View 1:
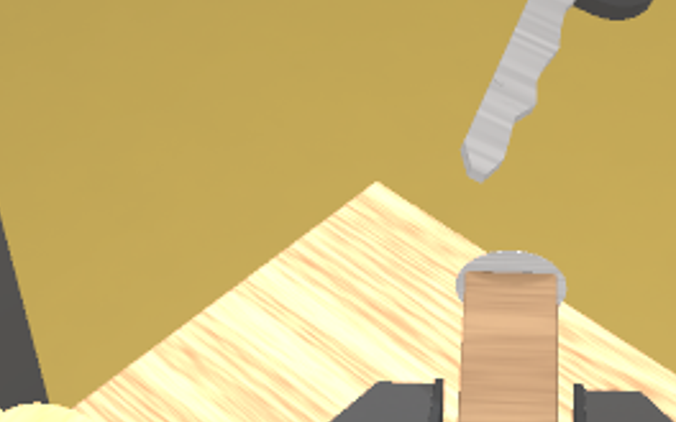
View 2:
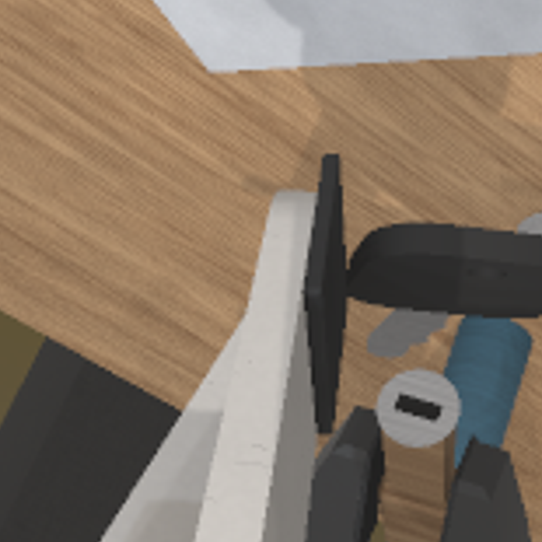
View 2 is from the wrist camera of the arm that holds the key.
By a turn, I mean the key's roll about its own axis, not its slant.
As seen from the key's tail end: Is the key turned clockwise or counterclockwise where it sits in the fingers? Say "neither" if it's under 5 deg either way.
neither
